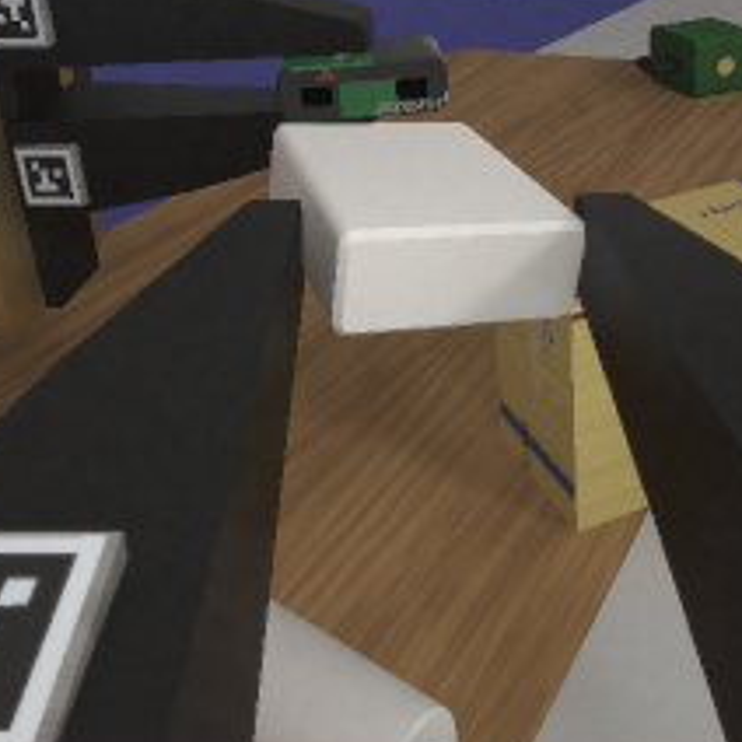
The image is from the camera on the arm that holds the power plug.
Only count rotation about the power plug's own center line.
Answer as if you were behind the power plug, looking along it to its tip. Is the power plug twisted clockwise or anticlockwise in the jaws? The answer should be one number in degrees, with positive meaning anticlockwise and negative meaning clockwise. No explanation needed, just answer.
-7

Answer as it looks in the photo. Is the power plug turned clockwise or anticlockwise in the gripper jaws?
clockwise

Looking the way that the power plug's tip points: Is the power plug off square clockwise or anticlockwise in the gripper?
clockwise

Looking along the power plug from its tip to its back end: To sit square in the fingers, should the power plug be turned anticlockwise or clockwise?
clockwise
